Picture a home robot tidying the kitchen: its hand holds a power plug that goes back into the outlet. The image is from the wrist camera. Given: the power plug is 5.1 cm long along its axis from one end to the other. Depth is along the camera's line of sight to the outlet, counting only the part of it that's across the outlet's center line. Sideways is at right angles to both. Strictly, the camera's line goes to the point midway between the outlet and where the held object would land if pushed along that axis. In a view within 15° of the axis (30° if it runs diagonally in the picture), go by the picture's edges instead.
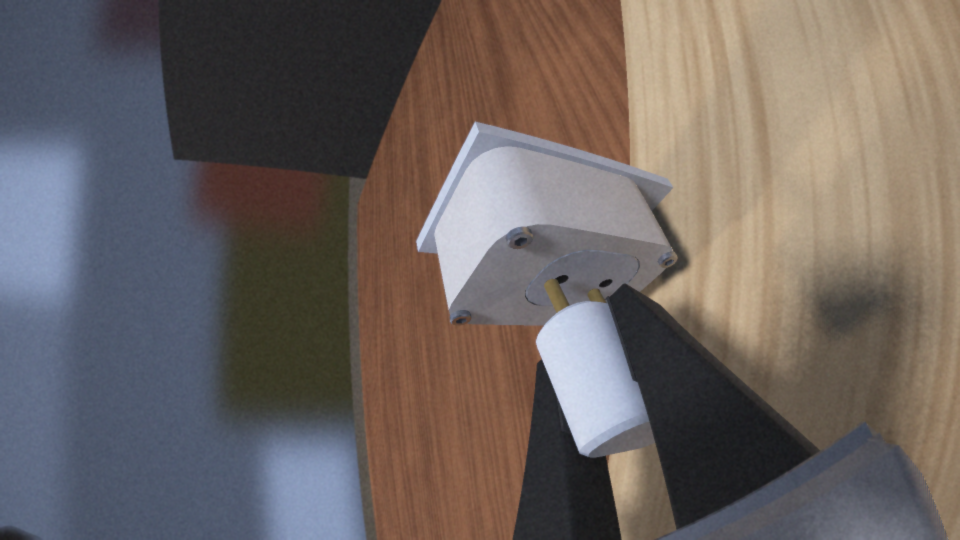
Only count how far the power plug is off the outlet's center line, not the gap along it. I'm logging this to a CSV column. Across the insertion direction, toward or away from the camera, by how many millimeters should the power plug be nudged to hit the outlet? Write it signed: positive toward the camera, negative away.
-4

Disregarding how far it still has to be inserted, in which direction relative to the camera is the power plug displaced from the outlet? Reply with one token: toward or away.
toward

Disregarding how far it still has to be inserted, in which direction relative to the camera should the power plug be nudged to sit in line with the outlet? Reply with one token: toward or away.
away

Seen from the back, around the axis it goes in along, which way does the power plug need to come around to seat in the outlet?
Counterclockwise

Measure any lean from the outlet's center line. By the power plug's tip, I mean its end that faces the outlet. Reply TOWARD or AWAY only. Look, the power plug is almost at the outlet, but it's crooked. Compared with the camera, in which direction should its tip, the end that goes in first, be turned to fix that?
TOWARD

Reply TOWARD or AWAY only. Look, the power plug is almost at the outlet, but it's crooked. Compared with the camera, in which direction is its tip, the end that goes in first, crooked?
AWAY

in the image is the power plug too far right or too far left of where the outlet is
too far left

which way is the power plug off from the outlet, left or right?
left

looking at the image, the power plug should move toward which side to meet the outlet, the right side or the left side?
the right side

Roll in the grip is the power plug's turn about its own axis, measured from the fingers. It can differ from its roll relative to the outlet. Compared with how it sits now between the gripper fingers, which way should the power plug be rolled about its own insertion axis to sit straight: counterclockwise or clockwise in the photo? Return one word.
clockwise

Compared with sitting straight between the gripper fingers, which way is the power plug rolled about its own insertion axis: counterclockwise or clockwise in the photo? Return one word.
counterclockwise

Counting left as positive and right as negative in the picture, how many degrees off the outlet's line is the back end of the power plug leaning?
-6°
